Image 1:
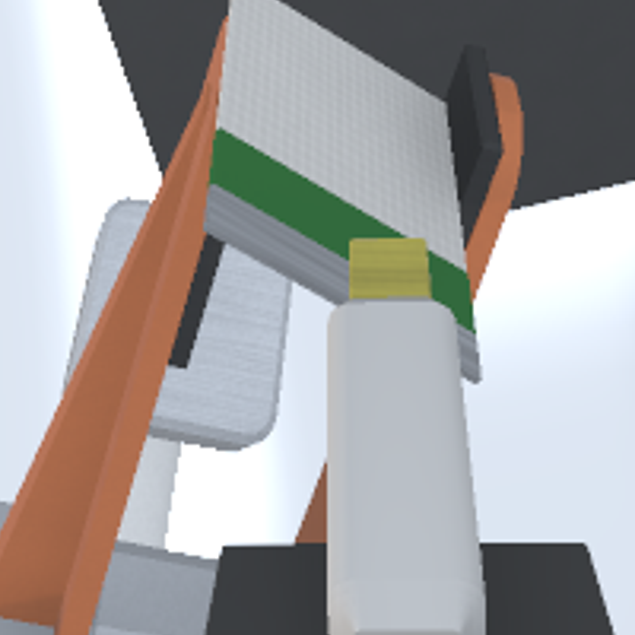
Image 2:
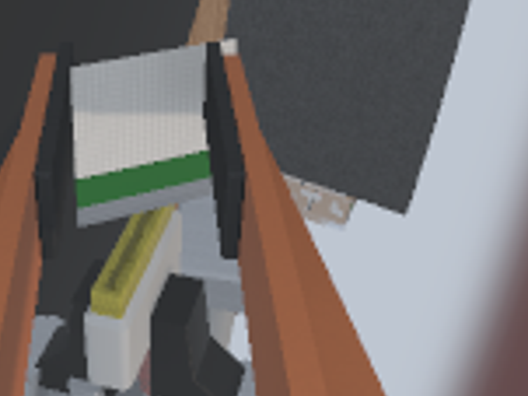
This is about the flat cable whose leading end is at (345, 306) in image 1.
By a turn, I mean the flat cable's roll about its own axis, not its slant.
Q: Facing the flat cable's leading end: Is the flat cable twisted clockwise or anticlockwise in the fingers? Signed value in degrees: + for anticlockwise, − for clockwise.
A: -22
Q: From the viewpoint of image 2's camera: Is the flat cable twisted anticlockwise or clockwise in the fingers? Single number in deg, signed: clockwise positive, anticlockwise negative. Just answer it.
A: -22
